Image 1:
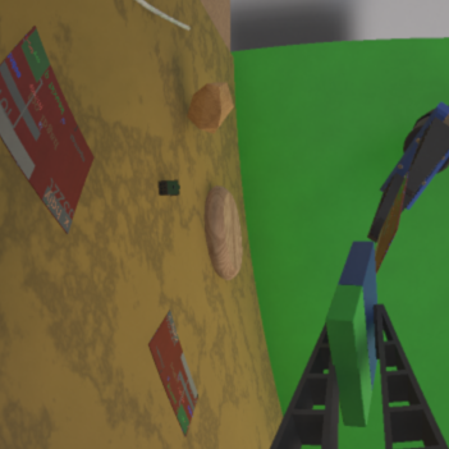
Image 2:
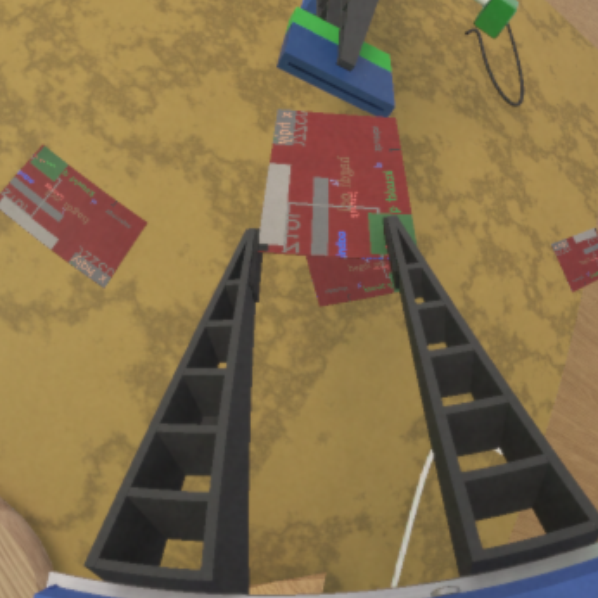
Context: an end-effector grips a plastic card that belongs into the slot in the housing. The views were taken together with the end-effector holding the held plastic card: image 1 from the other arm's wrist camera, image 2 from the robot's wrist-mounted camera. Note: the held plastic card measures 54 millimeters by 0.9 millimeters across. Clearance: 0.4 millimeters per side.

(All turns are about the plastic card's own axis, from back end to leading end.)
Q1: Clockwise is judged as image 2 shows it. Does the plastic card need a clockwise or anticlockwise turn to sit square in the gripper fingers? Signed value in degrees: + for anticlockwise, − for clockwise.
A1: +9.8
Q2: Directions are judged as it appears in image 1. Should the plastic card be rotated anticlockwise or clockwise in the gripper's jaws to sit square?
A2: Clockwise
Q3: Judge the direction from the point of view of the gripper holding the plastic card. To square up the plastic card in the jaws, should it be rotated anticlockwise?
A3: Yes
